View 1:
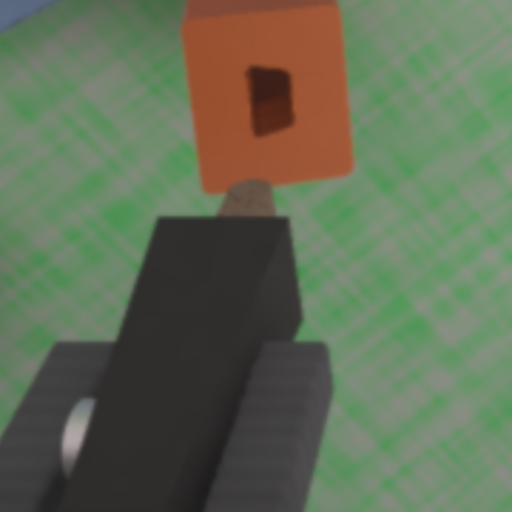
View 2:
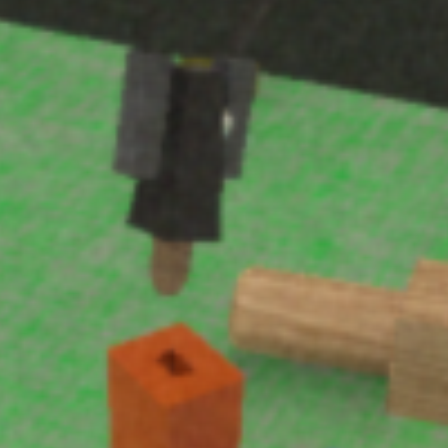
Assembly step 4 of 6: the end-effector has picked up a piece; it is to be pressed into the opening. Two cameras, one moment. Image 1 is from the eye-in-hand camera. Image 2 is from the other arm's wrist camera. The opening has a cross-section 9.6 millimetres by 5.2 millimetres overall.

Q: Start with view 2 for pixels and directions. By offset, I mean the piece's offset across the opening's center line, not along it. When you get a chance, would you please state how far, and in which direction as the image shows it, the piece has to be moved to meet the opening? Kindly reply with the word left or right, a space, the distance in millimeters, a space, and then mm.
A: right 2 mm
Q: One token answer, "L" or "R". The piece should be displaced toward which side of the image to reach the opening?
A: R
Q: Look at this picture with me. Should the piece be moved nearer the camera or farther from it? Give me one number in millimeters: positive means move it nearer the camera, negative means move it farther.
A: +7 mm
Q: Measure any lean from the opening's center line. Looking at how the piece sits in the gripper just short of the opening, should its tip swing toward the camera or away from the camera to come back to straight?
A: Its tip should swing 18° away from the camera.
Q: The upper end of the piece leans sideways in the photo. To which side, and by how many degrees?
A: Right, 7°
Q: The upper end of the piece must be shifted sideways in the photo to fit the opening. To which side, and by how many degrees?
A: Left, 7°
